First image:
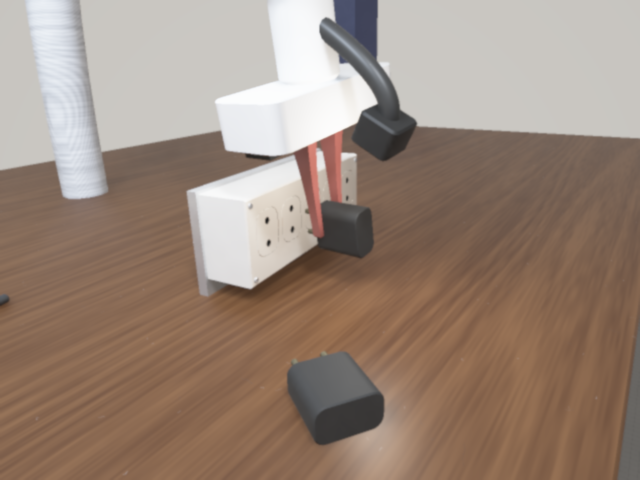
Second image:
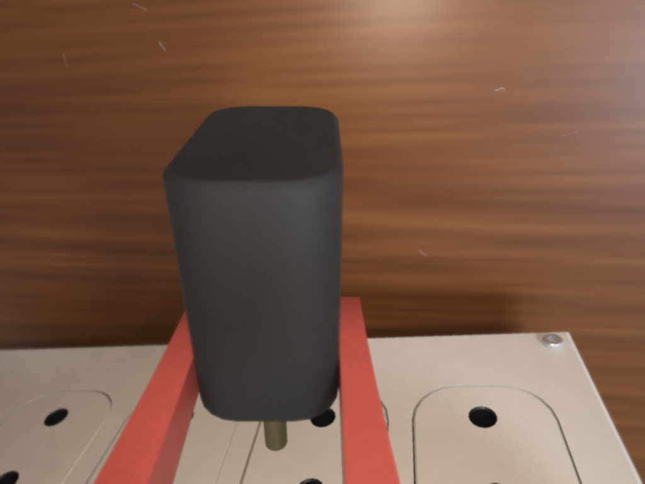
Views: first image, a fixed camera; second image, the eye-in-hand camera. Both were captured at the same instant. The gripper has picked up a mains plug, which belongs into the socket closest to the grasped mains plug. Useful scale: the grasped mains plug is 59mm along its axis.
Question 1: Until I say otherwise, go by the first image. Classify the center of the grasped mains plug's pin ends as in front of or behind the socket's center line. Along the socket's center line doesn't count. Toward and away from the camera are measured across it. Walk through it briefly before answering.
The first image: leading end at [307, 221], socket at [291, 218]
The second image: leading end at [280, 405], socket at [316, 451]
Let g be the gap along the axis, d the offset away from the first image's camera, and s the offset downward in the first image
s ≈ -0.2 mm
In the first image it looks 13.4 mm out along the axis: 0.86 g + 0.52 d = 13.4
In the second image it looks -5.4 mm across the axis (right is positive): -0.76 d + 0.65 s = -5.4
Solving: g = 11.4 mm, d = 6.9 mm
Answer: behind
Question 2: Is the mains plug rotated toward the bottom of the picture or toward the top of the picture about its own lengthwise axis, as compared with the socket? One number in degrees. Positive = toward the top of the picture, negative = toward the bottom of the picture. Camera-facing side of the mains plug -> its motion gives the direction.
-8
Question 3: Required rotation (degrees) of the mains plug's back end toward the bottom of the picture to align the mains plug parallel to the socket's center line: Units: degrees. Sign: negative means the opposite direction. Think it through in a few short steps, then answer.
Leading end at [307, 221]
50 mm back along its center line: [356, 231]
If it were straight, that would be at [360, 229]
The difference has a component of 2.8 px toward the bottom of the picture
At about 1.25 px/mm, that's 2.8 / 1.25 = 2.2 mm
Its back end leans asin(2.2 / 50) = 3° that way, so its leading end points toward the top of the picture
Answer: -3
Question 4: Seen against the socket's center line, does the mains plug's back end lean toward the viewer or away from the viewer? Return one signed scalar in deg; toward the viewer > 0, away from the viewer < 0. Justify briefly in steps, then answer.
If it were straight, the mains plug would be seen about 61° from end-on
It's seen about 52° from end-on
Its back end leans 61 - 52 = 9° toward the viewer, so its leading end points away from the viewer
Answer: 9
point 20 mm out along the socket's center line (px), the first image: [312, 222]
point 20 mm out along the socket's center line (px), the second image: [300, 382]
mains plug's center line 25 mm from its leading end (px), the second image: [274, 311]
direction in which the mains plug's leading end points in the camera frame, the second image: [0.00, 0.87, 0.49]
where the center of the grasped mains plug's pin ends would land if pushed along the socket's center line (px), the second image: [289, 442]
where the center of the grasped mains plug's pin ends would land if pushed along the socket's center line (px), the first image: [296, 219]
